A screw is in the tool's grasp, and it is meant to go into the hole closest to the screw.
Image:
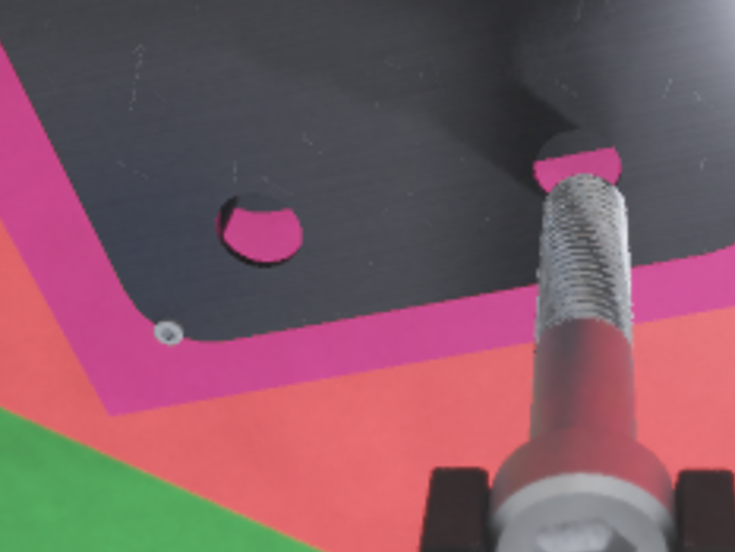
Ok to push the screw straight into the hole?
No. Move the screw 1 mm to the left and 2 mm nearer to the camera. Then guide it straight in.
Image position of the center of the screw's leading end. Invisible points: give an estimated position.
[584, 210]
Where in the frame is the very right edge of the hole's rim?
[620, 168]
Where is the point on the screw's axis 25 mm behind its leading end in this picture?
[584, 277]
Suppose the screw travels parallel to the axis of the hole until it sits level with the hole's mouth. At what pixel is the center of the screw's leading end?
[583, 181]
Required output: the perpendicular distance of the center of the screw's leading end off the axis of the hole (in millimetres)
3
